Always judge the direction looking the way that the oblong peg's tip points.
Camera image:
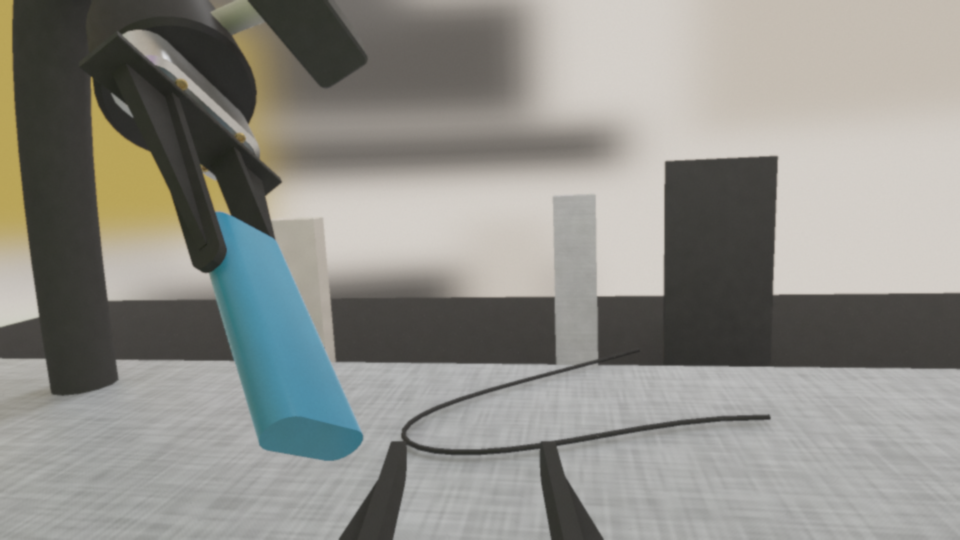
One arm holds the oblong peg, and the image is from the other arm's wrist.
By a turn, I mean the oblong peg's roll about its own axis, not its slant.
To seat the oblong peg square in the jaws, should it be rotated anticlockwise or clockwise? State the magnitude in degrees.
9 deg anticlockwise
